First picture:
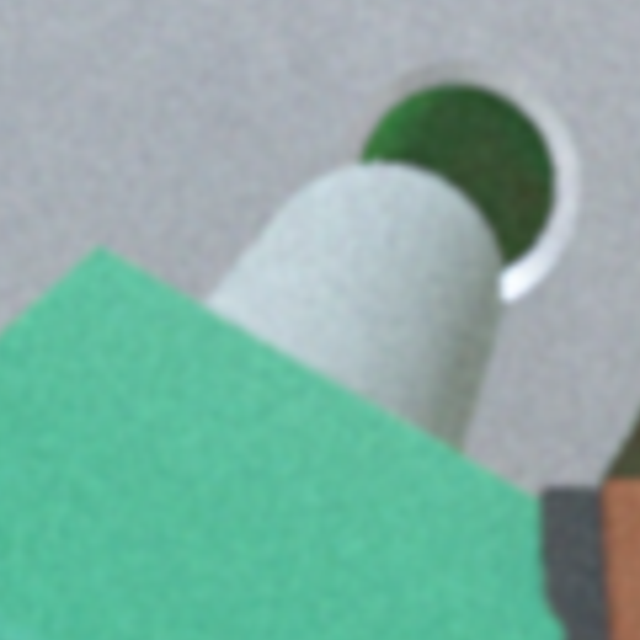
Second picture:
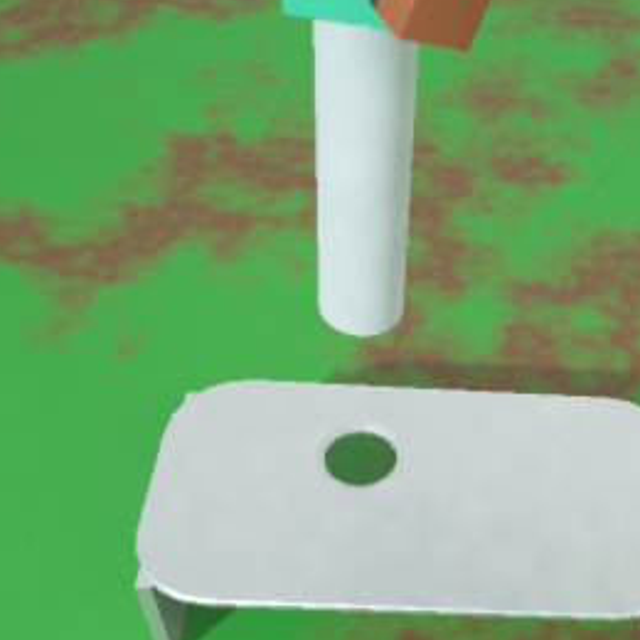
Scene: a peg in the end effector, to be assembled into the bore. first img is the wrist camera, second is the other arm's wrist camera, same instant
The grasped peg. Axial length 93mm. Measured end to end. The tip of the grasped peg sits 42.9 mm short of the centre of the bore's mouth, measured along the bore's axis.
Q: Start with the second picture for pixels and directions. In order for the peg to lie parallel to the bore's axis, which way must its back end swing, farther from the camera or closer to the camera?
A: Farther
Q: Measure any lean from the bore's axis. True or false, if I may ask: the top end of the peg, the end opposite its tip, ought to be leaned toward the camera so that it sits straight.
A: False
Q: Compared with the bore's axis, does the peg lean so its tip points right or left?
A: Left
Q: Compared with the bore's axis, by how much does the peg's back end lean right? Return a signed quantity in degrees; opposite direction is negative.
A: +4
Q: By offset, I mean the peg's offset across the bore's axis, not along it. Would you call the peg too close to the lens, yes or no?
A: Yes
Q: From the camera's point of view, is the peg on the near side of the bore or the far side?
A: The near side.
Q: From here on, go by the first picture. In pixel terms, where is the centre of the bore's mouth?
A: (456, 187)
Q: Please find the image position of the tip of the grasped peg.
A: (380, 289)
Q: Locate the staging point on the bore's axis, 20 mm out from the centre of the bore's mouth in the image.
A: (449, 219)
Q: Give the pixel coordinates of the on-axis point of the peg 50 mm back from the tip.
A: (250, 535)
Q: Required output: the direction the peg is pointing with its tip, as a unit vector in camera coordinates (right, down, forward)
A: [0.07, -0.34, 0.94]
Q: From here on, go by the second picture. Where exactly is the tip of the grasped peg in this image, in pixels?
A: (361, 306)
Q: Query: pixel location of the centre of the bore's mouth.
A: (360, 455)
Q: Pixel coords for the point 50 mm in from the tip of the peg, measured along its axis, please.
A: (366, 47)
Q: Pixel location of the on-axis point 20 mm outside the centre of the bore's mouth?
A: (354, 387)
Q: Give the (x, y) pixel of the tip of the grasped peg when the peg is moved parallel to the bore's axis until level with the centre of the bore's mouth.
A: (373, 464)
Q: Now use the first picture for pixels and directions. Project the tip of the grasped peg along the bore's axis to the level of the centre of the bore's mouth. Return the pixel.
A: (410, 205)
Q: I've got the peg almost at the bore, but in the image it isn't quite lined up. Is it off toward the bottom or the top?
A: bottom
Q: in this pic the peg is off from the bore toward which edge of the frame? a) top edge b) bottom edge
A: b
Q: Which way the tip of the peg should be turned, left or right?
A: It should be turned to the left.
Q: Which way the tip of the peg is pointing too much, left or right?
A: It points too much to the right.
